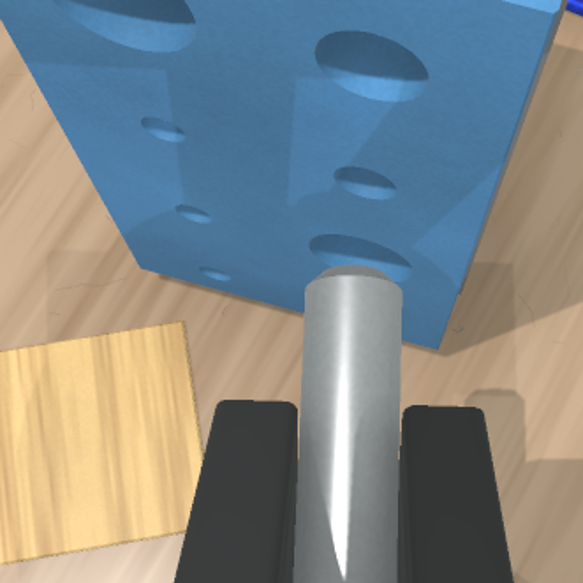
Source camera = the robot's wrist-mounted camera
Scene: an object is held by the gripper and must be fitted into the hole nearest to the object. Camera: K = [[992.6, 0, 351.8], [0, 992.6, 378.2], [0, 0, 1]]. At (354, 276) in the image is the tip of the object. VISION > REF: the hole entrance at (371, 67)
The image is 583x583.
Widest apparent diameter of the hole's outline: 119 px
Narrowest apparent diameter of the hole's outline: 63 px
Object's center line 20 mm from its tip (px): (349, 434)
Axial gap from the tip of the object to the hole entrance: 0.0248 m
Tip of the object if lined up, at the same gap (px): (315, 247)
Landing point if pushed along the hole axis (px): (405, 103)
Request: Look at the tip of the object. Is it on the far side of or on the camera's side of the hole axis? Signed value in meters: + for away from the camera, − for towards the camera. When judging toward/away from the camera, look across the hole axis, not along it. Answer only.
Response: 0.0058
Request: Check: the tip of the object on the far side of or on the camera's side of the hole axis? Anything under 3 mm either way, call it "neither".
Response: Far side
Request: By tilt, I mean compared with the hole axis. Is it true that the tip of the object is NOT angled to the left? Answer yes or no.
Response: no
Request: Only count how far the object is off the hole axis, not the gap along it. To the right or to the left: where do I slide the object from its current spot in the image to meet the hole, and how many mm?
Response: To the left, 5.5 mm
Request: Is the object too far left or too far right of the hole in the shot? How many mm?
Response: Right, 5.5 mm
